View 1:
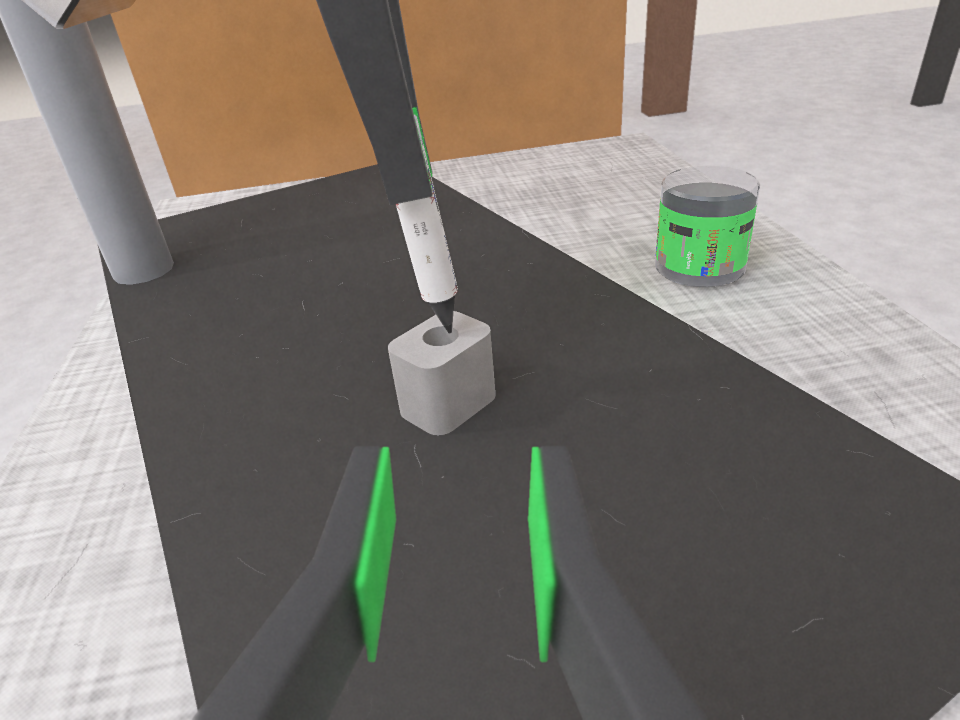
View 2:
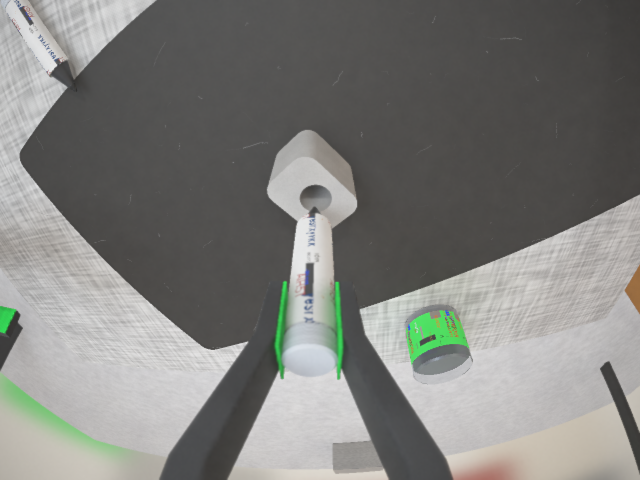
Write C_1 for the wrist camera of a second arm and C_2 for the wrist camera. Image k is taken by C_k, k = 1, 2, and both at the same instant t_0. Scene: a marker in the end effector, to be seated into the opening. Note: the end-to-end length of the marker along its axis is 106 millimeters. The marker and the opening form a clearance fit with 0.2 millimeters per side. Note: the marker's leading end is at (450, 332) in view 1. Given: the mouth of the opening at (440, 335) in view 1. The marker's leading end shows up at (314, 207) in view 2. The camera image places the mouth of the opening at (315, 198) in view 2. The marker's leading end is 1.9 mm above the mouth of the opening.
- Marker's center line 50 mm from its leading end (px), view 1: (426, 242)
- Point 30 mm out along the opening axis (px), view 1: (433, 283)
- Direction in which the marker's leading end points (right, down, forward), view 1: [0.19, 0.80, 0.57]
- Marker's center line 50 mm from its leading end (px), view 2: (312, 259)
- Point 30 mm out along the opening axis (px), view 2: (315, 230)
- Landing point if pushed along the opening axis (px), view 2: (314, 206)
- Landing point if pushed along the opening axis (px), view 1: (450, 335)

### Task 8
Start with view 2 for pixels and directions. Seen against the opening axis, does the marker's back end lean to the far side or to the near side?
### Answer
Near side

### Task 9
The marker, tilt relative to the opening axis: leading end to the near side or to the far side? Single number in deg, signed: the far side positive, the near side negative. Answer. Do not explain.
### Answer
6.3

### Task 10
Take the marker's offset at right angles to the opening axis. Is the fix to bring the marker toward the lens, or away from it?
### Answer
Toward the lens, 5.0 mm.

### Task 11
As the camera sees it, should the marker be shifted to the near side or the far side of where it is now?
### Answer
the near side

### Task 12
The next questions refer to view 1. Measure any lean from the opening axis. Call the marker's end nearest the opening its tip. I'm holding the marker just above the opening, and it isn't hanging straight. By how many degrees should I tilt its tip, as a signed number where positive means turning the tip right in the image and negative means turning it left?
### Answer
-6.3°

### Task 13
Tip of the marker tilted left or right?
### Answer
Right
